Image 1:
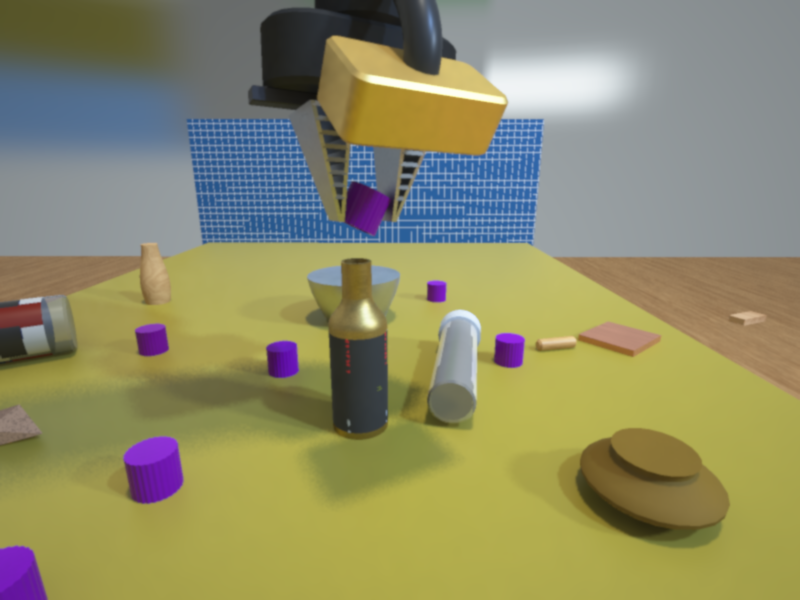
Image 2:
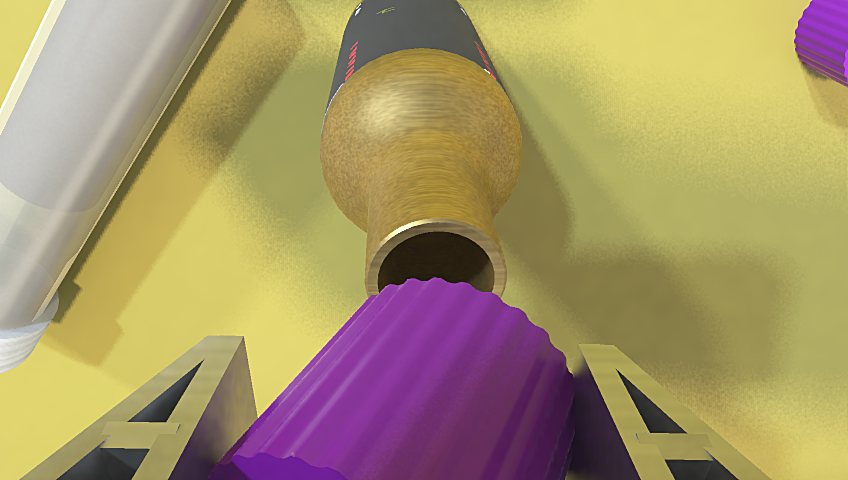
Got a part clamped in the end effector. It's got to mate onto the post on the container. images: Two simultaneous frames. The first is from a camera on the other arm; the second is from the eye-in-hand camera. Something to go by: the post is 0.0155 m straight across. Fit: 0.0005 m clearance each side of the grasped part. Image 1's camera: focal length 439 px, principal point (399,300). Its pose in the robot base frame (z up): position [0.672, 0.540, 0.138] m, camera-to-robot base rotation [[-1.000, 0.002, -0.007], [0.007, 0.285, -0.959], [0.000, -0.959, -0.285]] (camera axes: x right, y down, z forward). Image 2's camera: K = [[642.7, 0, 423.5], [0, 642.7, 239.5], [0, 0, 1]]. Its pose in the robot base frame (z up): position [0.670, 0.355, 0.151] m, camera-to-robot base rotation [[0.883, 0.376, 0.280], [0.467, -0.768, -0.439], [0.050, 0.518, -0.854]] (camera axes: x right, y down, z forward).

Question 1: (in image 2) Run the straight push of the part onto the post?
No. Swing the part's tail end 27 deg right and 5 deg farther from the camera, pivoting on its leading end. Move the part 0.7 mm left and 1.0 mm farther from the camera. Then slide it straight on.
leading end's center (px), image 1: (355,227)
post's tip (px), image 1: (356,260)
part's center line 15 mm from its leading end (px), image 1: (367,199)
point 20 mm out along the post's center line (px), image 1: (355,220)
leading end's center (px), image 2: (456,386)
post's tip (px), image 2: (436,282)
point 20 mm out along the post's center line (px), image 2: (452,422)
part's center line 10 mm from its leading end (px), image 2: (405,473)
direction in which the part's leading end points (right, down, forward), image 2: [0.41, -0.45, 0.80]
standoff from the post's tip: 17.0 mm
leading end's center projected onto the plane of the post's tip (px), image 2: (441,273)
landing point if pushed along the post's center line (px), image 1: (356,261)
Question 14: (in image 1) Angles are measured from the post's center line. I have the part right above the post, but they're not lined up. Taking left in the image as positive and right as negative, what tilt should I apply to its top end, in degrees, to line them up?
25°
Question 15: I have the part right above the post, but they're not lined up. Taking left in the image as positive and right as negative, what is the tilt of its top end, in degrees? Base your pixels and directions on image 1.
-25°
